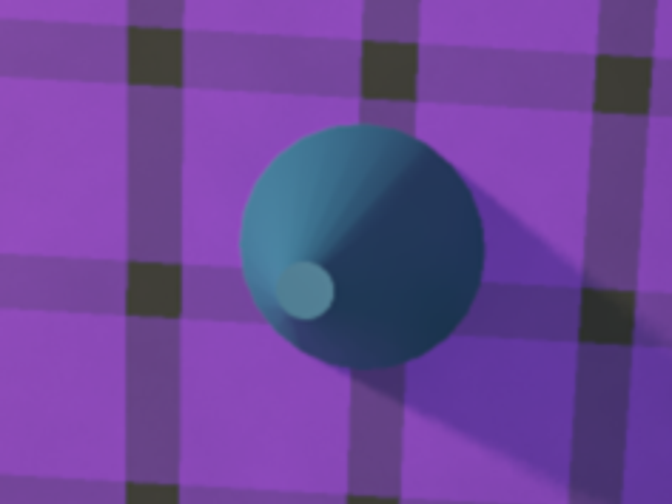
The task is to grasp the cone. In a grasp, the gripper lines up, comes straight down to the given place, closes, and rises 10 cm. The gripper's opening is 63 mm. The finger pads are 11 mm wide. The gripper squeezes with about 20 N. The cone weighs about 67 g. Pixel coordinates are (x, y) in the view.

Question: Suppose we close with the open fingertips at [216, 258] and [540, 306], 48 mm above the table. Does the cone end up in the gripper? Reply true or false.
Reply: true
